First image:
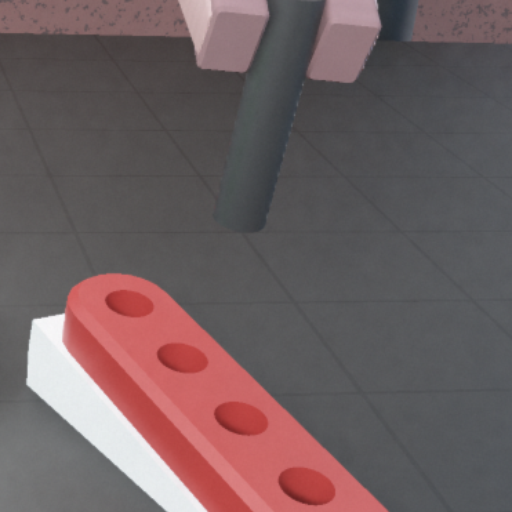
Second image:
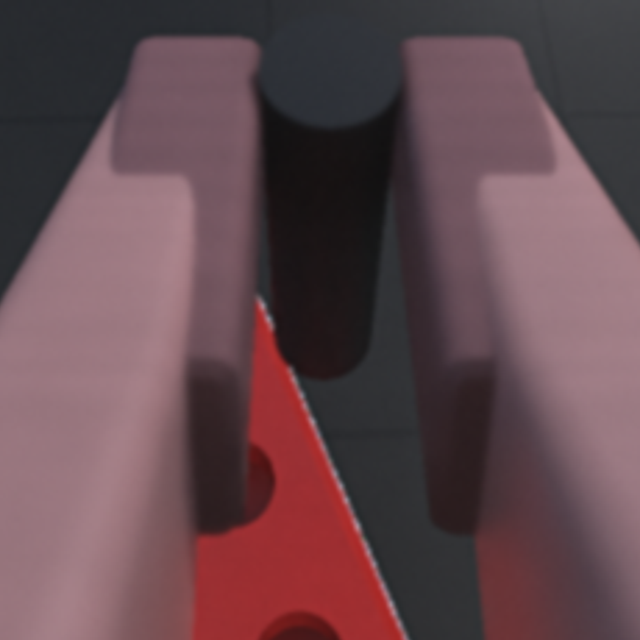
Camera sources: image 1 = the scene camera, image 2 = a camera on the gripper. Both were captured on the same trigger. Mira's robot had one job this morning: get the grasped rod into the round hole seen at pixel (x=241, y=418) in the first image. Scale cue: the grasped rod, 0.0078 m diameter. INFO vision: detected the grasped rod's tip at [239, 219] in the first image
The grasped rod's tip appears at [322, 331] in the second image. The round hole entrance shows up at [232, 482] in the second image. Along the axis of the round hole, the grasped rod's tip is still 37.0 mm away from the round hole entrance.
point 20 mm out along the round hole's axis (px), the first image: [270, 317]
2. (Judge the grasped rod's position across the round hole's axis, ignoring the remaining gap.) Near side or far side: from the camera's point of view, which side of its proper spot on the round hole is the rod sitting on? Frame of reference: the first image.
Near side
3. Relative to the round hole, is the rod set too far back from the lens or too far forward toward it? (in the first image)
Too far forward toward the lens, 3.5 mm.
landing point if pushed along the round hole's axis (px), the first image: [188, 417]
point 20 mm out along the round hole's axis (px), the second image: [220, 414]
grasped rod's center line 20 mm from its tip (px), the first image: [272, 90]
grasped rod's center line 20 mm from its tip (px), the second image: [326, 200]
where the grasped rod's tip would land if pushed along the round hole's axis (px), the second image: [318, 477]
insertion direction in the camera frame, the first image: [-0.13, 0.78, 0.61]
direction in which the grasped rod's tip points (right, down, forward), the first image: [-0.13, 0.78, 0.61]
